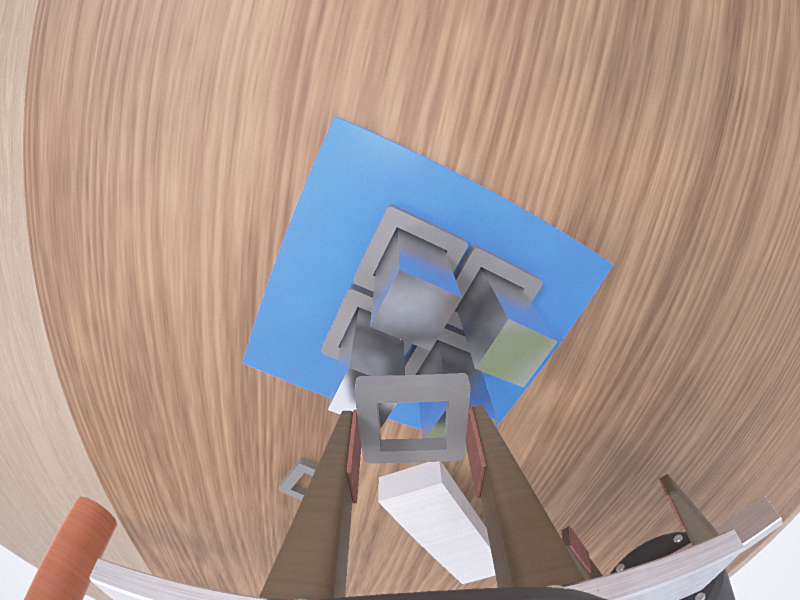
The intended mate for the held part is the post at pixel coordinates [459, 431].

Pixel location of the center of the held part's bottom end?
[412, 415]
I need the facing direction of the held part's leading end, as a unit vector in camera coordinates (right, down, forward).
[0.00, -0.44, 0.90]
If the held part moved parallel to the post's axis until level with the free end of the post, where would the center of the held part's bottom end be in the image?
[411, 403]
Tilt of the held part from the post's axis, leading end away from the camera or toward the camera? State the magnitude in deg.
0°
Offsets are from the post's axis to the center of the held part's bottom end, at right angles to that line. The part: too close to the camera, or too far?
Too close
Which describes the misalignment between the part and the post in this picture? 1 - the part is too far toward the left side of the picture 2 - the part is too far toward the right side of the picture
1
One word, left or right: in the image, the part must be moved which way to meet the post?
right
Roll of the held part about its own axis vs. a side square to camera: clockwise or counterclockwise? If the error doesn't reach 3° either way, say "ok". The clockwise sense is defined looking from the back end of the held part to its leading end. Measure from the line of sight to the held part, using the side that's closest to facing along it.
ok
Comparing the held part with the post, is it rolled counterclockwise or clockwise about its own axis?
counterclockwise
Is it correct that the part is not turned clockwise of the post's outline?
Yes
